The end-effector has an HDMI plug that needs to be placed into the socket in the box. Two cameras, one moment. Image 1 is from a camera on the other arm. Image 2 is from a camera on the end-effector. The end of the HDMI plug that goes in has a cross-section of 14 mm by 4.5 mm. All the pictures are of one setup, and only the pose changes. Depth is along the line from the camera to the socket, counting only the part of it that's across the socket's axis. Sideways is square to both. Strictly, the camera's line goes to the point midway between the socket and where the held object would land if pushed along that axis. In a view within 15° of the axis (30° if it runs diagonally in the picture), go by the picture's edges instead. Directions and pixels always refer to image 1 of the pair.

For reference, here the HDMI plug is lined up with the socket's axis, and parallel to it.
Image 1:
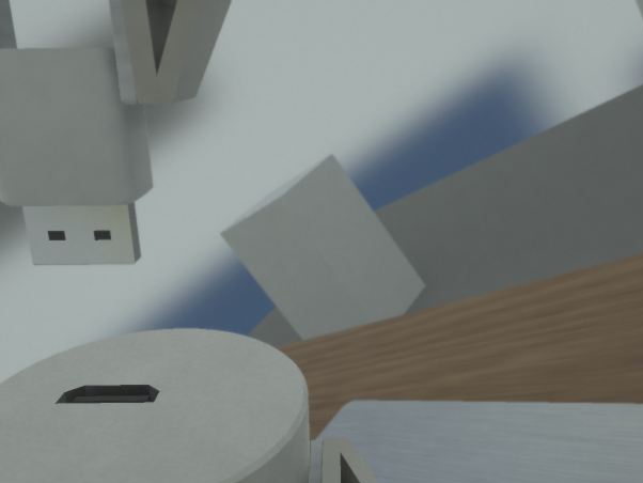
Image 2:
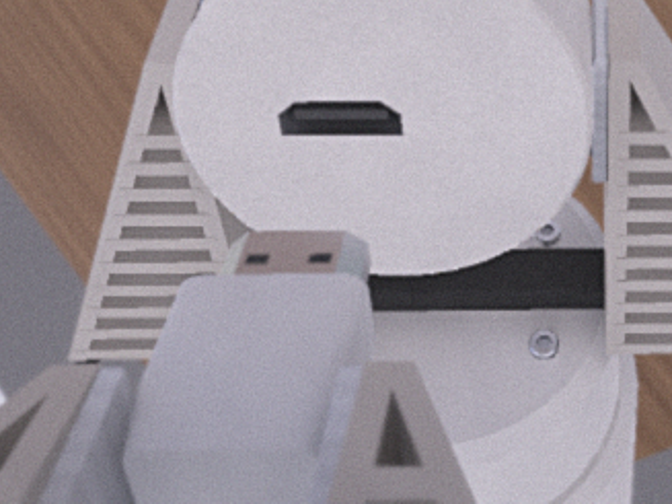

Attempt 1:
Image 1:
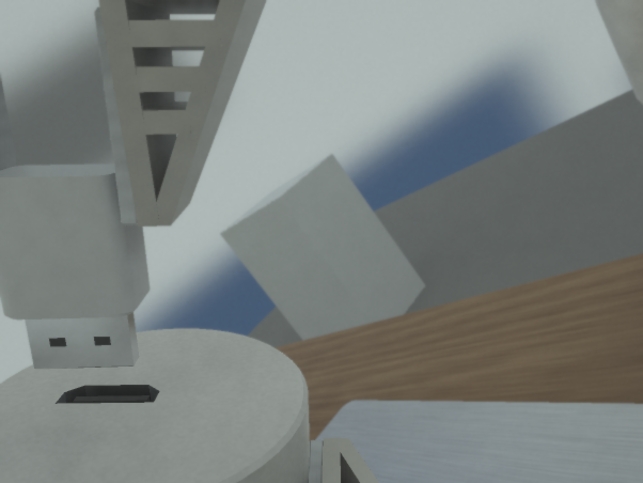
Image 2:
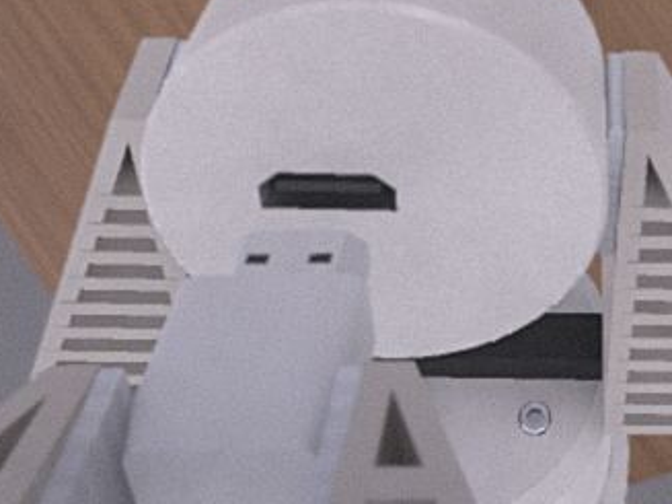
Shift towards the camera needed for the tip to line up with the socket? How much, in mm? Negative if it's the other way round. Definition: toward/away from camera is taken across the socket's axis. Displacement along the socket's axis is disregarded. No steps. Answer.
-1
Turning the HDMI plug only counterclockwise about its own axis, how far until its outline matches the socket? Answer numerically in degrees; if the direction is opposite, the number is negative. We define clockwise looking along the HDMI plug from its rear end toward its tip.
-2
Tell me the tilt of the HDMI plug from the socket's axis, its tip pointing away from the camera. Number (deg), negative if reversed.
0
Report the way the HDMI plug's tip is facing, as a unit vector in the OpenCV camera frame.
[0.01, 0.95, 0.31]

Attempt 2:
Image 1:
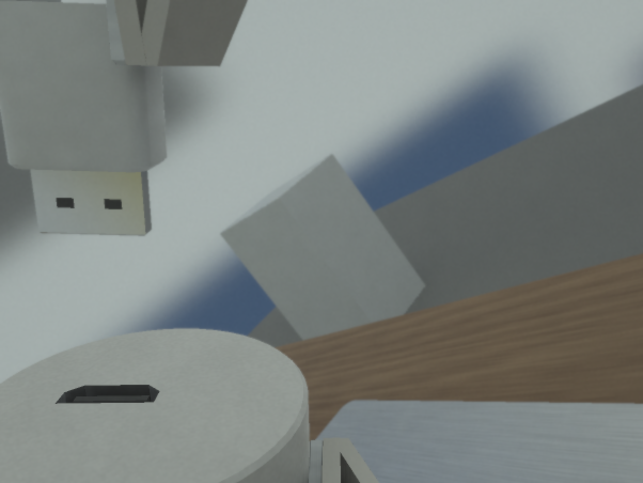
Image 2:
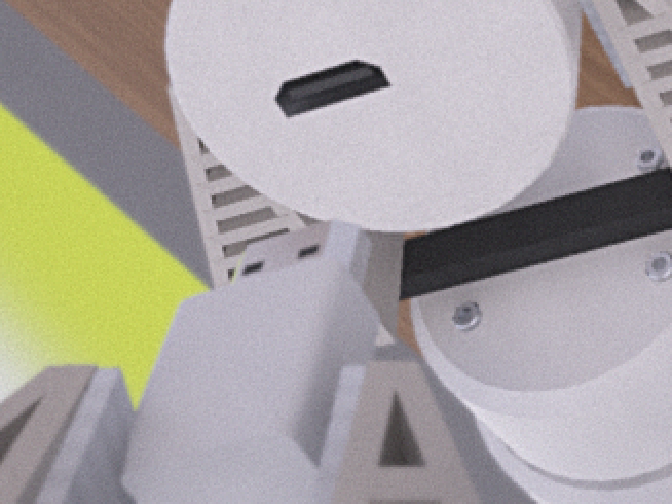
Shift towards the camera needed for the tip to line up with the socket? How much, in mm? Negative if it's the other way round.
-3
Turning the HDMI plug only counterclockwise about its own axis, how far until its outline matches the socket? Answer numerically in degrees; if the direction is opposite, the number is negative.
0
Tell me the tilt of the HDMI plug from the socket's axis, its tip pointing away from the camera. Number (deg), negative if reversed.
1
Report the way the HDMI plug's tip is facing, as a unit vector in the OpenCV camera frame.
[-0.03, 0.95, 0.32]
